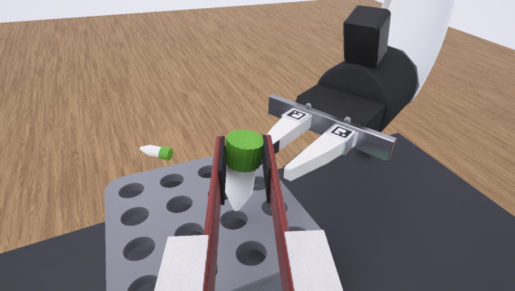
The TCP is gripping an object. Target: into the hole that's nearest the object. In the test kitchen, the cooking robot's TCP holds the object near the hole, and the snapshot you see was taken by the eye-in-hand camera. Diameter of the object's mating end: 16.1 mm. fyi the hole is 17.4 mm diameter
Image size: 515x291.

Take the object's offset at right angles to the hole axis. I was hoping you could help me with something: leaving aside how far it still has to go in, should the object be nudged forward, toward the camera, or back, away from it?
back

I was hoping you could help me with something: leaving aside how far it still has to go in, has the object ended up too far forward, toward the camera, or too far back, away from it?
forward

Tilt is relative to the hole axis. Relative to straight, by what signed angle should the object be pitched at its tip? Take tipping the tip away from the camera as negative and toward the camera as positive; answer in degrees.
+2°

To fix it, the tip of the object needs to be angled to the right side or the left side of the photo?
It needs to be angled to the right side.

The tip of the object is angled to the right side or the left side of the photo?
It is angled to the left side.

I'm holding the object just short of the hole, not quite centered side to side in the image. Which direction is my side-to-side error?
Rightward.

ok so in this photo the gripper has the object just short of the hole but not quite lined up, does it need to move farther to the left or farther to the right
farther to the left

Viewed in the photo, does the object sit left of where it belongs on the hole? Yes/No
No
